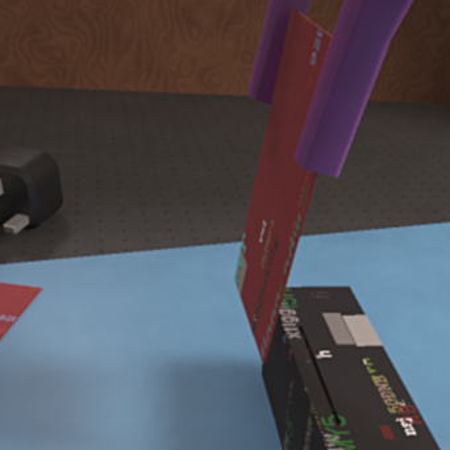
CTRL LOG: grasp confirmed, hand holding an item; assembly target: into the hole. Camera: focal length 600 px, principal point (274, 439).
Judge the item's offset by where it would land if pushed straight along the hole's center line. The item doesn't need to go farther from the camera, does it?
No, it doesn't.
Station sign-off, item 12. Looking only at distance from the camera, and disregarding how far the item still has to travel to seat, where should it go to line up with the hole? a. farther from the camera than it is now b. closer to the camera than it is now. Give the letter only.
b
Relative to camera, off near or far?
Far
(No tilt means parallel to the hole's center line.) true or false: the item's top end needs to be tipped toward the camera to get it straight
true
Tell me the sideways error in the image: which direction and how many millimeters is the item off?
Left, 25.3 mm
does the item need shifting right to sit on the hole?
yes
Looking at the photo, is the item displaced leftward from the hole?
Yes
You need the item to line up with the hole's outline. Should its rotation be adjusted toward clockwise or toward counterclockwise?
It should be adjusted toward clockwise.
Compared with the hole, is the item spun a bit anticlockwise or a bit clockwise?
anticlockwise
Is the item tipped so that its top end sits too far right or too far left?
right
